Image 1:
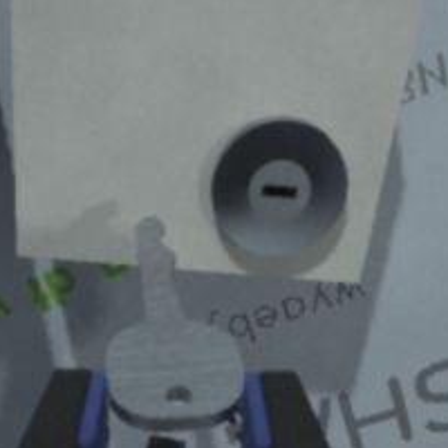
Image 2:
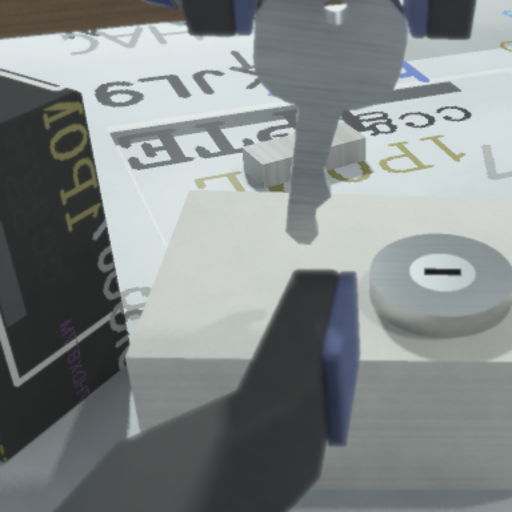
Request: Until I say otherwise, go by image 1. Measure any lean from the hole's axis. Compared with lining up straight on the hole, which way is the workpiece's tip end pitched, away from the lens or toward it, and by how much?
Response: Toward the lens, 17°

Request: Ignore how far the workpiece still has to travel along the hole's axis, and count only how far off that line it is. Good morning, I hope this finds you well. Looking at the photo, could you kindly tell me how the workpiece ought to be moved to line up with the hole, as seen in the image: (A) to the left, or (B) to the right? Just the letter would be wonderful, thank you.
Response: B

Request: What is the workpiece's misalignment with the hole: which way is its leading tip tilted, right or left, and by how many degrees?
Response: Left, 3 degrees

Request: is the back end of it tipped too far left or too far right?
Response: right
